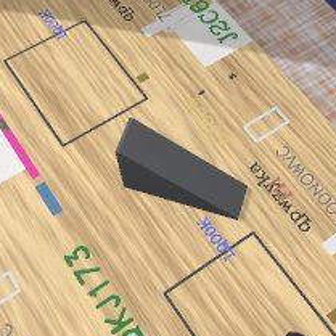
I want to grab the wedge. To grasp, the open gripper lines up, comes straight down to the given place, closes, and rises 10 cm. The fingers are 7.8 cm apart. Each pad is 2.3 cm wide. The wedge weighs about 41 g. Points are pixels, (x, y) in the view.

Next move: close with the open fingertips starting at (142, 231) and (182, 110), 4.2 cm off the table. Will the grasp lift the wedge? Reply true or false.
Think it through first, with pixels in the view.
Way in: clear.
Between the pads: nothing. They close 0.3 cm short of it.
Answer: false
